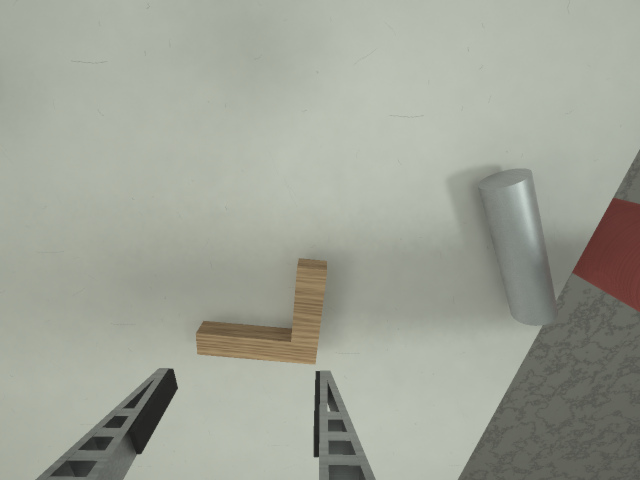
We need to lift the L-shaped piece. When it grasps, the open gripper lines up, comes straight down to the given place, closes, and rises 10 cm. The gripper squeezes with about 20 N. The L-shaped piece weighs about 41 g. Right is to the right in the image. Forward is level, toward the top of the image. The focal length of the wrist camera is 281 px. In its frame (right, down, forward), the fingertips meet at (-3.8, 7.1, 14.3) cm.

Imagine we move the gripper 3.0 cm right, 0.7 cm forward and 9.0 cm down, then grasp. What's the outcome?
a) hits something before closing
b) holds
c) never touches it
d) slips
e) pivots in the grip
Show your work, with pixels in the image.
Open fingertips: (267, 278) and (356, 279)
Their height above the table: 1.1 cm
Way in: clear.
The fingers overlap it by 0.6 cm from their tips.
Width at the pads: 2.3 cm
Once gripped, the pads press on it about 5° from head-on.
Weight: about 41 g
Center of mass: (278, 326), 5.7 cm horizontally from the middle of where it's gripped
The pads can hold that.
Answer: b
